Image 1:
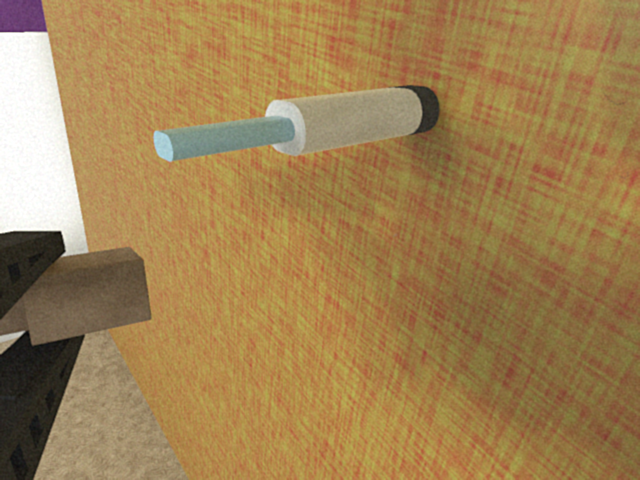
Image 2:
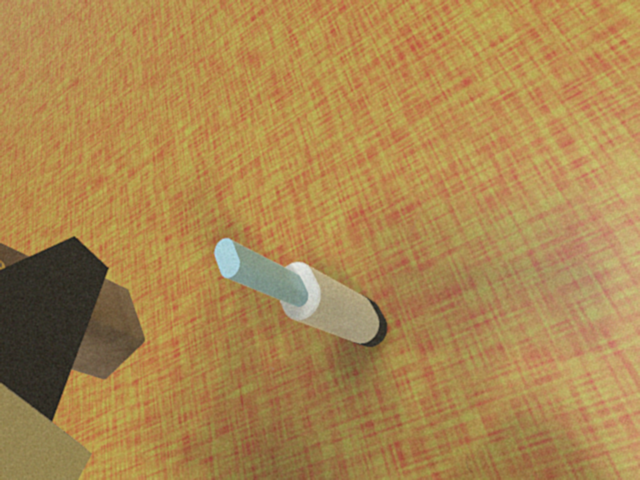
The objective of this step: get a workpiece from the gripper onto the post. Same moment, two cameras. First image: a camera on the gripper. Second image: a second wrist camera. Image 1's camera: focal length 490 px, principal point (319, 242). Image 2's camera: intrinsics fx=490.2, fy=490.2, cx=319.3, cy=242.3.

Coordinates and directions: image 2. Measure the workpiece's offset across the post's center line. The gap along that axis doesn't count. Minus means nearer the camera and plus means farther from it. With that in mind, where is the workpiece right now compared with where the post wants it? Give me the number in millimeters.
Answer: +13.7 mm
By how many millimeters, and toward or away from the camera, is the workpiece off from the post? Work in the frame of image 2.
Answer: 13.7 mm away from the camera.
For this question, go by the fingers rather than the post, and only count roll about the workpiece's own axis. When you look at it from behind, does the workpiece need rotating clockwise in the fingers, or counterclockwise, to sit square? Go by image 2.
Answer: clockwise
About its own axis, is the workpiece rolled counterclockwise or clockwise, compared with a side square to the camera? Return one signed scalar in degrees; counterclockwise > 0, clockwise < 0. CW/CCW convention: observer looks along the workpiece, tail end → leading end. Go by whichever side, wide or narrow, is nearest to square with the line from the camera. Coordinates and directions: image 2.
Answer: -32
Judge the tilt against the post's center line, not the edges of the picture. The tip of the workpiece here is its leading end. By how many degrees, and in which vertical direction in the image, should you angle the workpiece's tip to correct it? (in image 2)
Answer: 8° up
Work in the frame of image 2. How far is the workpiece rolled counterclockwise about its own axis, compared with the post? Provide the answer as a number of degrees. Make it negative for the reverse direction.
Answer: 12
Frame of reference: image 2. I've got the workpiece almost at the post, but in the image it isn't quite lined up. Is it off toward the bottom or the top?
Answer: bottom
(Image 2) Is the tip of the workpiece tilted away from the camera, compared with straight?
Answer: No
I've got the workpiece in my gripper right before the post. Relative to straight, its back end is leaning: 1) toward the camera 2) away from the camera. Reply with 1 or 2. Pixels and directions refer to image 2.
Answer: 2
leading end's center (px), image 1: (140, 281)
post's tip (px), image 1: (163, 146)
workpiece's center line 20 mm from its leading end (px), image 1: (40, 298)
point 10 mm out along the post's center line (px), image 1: (118, 152)
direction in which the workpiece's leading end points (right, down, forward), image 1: [0.87, -0.15, 0.47]
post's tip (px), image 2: (226, 257)
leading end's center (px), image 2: (117, 332)
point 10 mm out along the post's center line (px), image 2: (199, 244)
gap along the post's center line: 12.2 mm
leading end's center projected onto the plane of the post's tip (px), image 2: (156, 340)
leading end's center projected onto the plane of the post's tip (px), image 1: (190, 266)
